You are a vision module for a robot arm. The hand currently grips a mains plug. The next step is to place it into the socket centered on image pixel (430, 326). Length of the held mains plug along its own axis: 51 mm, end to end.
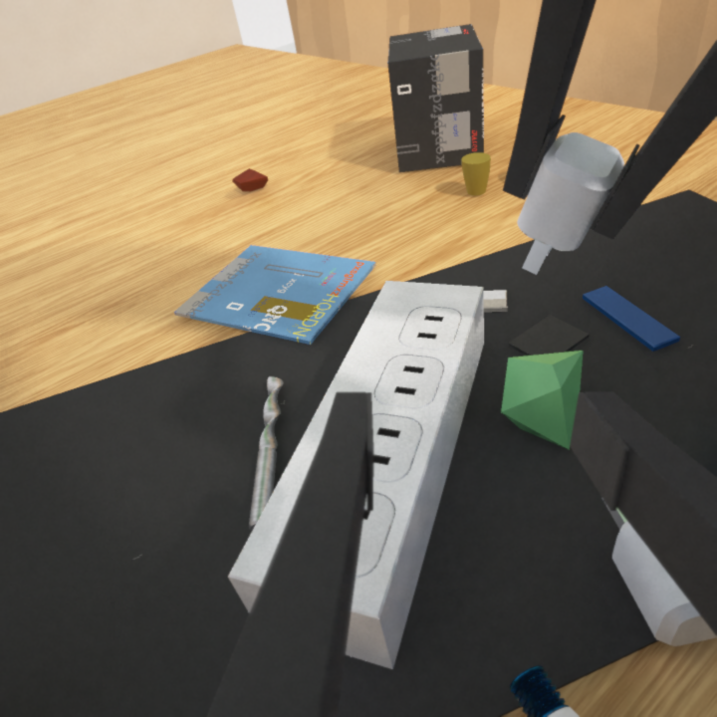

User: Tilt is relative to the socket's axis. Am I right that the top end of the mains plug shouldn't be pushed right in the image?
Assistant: Yes
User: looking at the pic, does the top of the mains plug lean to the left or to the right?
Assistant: right
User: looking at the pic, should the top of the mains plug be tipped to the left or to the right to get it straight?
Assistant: left
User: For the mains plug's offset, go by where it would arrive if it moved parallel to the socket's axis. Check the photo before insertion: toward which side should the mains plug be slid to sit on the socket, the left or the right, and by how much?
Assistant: The left, 43.9 mm
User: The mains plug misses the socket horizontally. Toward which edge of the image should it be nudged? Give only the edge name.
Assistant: left
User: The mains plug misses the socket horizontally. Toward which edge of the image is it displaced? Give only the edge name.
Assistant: right
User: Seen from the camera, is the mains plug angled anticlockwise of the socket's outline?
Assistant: No
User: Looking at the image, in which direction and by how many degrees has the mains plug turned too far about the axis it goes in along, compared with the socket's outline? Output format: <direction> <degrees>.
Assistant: clockwise 12
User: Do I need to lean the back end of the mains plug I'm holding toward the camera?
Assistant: No.
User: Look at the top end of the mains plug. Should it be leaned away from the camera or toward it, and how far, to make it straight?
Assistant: Away from the camera, 13 degrees
